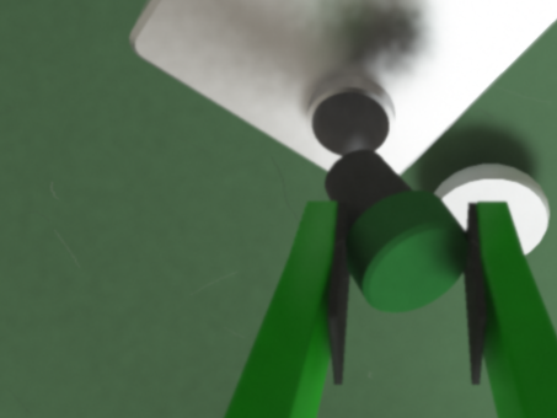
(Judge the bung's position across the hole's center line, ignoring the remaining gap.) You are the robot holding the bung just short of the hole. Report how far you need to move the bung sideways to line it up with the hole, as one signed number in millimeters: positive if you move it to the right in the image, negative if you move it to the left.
-1.9 mm
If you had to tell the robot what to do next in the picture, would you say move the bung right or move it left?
I'd say move it left.
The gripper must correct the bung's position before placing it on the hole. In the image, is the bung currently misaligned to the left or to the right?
To the right
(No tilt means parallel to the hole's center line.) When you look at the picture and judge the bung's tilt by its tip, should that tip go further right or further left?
The tip should go further right.
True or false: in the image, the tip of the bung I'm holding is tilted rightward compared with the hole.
False
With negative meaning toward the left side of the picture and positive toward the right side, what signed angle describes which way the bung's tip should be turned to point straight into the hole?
+26.5°
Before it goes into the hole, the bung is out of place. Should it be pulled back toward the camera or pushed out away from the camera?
Pulled back
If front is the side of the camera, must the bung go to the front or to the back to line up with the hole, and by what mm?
To the front, 2.5 mm.
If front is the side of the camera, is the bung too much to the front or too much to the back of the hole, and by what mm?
Too much to the back, 2.5 mm.
